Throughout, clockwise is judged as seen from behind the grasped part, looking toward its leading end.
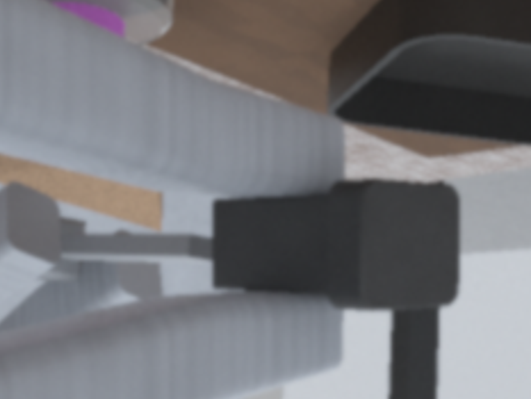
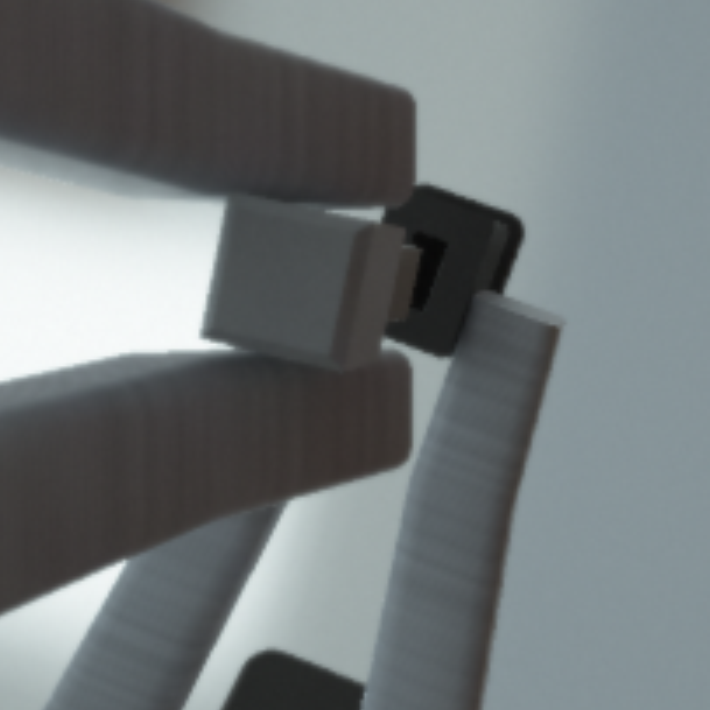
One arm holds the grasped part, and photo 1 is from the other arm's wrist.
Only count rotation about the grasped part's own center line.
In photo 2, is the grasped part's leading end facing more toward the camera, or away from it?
away

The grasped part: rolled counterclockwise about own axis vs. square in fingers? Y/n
no

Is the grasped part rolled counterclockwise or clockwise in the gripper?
clockwise
